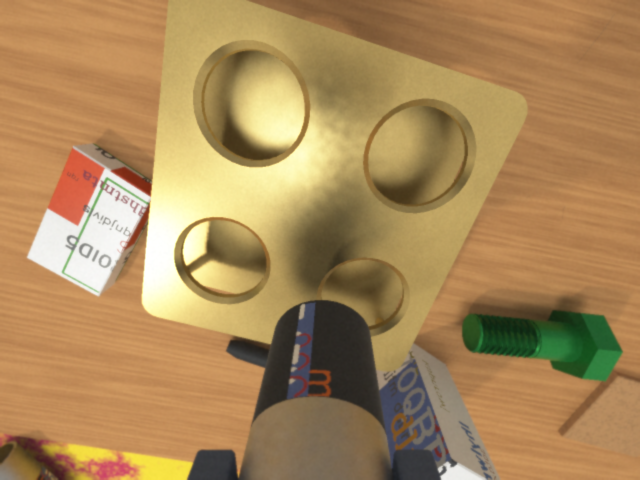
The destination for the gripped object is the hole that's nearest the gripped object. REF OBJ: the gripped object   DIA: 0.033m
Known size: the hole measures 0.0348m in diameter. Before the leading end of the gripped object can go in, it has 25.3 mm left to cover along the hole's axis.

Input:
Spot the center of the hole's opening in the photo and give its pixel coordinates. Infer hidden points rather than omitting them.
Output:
(363, 299)
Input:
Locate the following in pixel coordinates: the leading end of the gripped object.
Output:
(322, 338)
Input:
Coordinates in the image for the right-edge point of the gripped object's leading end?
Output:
(370, 336)
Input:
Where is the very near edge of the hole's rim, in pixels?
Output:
(360, 262)
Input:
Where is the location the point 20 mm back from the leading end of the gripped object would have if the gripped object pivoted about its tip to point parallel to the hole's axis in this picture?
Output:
(321, 386)
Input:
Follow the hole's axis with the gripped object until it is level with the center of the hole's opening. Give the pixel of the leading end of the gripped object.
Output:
(322, 298)
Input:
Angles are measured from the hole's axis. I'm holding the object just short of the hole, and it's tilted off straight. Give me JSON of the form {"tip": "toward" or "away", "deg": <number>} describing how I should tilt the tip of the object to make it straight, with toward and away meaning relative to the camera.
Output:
{"tip": "away", "deg": 3}
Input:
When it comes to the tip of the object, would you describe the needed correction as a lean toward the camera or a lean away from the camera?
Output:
Away
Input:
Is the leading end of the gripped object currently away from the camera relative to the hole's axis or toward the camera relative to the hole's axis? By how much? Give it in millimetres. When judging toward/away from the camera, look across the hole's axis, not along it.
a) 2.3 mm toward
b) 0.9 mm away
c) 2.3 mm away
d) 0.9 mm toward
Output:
a
